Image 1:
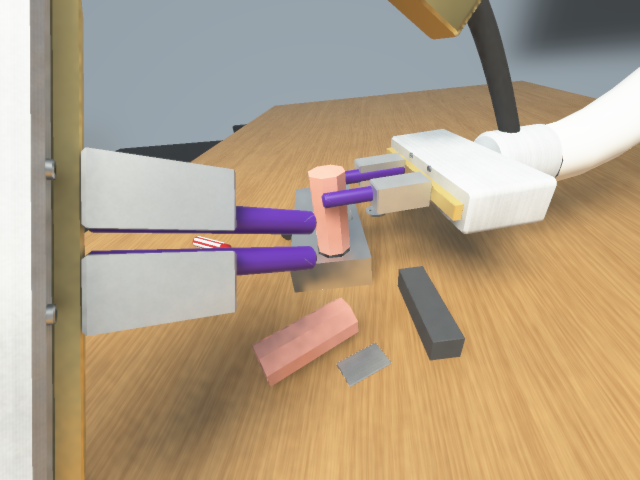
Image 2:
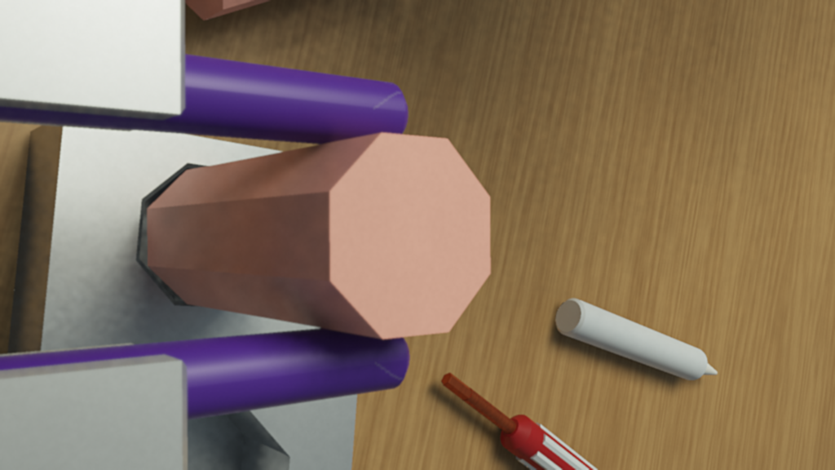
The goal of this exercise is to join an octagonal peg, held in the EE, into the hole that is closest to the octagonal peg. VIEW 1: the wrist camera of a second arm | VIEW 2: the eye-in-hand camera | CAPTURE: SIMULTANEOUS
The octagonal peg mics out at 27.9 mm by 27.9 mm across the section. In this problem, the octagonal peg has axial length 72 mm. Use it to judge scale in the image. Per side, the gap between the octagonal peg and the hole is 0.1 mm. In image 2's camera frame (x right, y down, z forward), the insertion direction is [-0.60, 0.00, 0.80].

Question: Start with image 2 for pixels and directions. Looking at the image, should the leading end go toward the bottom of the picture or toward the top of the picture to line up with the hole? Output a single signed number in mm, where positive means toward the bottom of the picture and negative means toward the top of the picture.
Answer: -0.1
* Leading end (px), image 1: [333, 245]
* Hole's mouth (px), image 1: [333, 247]
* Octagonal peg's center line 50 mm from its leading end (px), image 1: [328, 196]
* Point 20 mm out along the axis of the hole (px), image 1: [332, 229]
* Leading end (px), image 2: [213, 236]
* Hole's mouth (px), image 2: [209, 236]
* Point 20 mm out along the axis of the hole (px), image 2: [249, 236]
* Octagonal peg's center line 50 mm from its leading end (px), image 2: [335, 236]
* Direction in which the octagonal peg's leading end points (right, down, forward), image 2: [-0.60, 0.00, 0.80]
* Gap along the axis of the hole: 2.1 mm
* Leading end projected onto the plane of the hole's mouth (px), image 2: [209, 236]
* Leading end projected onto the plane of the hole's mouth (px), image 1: [333, 247]
